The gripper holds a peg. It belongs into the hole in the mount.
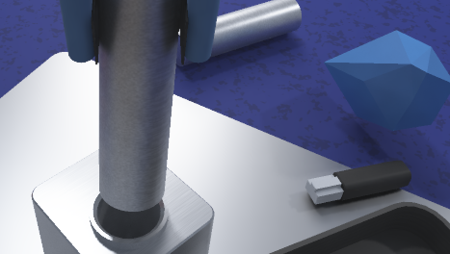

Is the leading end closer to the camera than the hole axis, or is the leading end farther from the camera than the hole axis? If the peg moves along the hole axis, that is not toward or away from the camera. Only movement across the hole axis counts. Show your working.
Leading end at (131, 187), hole at (128, 208)
Gap along the axis ≈ 12.2 mm
Pushed straight in, it lands at (132, 206)
Its miss has a component of 2.4 px farther from the camera
Scale that way ≈ 2.04 px/mm
Offset = 2.4 / 2.04 = 1.2 mm
=> Farther
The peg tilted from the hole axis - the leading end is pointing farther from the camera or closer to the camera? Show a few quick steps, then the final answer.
Leading end at (131, 187)
50 mm back along its center line: (136, 79)
If it were straight, that would be at (130, 92)
The difference has a component of 14.1 px farther from the camera
At about 1.98 px/mm, that's 14.1 / 1.98 = 7.1 mm
Its tail end leans asin(7.1 / 50) = 8° that way, so its leading end points closer to the camera
=> Closer
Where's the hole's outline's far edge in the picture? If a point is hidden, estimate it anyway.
(128, 183)
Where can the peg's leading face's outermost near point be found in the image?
(132, 211)
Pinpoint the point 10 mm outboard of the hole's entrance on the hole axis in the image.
(128, 193)
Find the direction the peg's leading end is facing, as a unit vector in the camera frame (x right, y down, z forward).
[-0.04, 0.82, 0.57]
